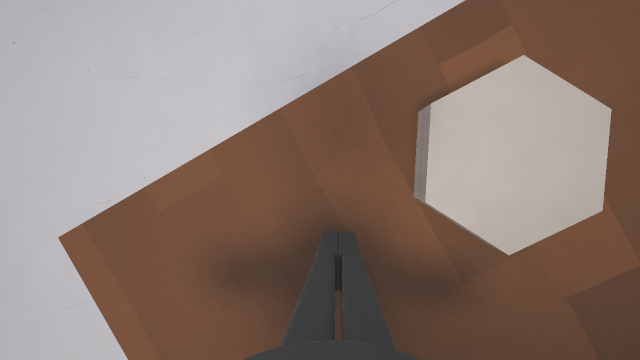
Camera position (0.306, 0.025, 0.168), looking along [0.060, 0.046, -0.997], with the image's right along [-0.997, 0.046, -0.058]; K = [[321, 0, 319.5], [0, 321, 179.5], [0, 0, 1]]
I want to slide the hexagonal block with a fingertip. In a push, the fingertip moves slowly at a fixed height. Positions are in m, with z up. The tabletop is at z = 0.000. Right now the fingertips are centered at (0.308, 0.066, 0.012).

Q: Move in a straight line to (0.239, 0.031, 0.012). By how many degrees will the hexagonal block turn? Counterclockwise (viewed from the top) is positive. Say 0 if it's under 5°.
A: 0

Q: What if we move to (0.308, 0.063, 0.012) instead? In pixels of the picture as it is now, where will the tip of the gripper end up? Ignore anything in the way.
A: (338, 241)

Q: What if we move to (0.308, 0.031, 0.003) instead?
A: (335, 175)
